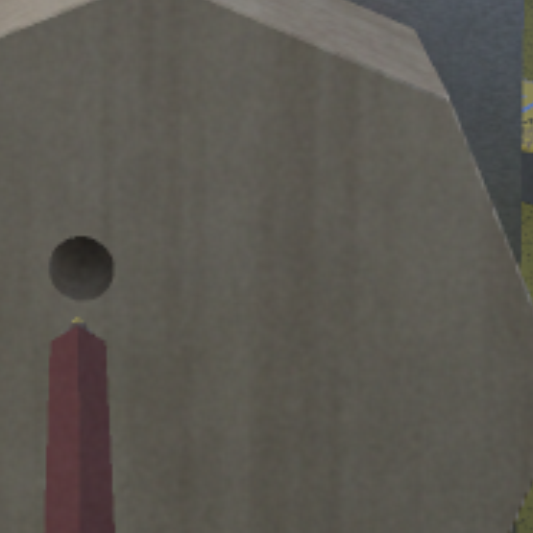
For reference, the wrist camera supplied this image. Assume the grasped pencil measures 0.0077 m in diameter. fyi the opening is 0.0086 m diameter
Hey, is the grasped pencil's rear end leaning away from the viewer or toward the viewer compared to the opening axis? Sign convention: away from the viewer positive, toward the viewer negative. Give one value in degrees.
-1.3

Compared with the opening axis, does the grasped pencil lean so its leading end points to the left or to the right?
Left

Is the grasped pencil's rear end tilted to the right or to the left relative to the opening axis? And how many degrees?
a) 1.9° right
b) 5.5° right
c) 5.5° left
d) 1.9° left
b

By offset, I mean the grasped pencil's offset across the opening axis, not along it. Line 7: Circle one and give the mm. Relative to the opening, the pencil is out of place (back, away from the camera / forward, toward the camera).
Back, away from the camera, 4 mm

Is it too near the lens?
No

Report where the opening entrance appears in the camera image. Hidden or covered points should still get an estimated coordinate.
(81,268)

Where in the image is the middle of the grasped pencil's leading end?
(77,320)

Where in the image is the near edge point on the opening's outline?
(88,237)

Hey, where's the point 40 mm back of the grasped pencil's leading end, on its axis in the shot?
(78,491)

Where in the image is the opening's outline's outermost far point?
(74,300)

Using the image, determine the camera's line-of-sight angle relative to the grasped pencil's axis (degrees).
23.5°

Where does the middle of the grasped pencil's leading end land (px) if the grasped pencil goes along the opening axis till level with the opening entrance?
(82,298)
